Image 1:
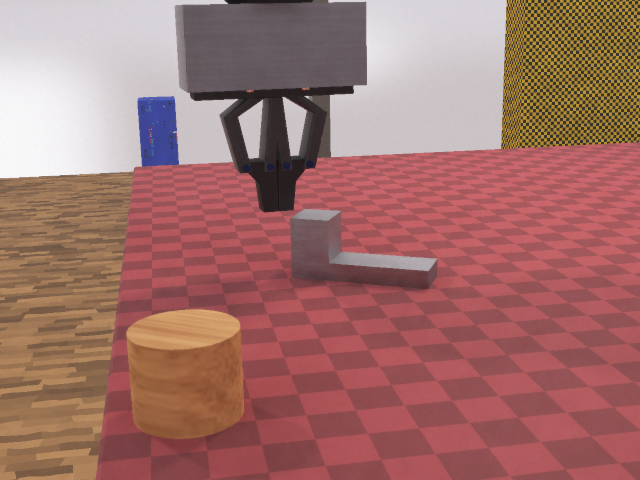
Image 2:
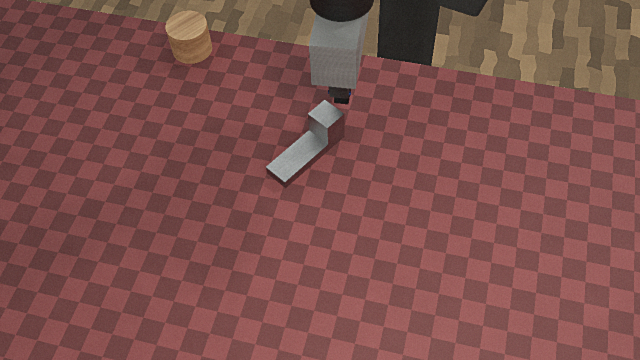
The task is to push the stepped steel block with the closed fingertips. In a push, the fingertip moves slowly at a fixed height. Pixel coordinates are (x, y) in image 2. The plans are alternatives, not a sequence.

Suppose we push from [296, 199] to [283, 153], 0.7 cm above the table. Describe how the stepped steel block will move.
It slides, and turns clockwise by about 45° (seen from above).

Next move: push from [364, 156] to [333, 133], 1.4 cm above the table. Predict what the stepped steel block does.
It slides, and turns counterclockwise by about 25° (seen from above).

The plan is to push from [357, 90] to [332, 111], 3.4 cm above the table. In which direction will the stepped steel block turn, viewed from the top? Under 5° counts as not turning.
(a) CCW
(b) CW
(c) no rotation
c

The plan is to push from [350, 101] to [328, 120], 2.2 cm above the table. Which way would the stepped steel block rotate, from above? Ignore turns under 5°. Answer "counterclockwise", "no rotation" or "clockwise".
no rotation
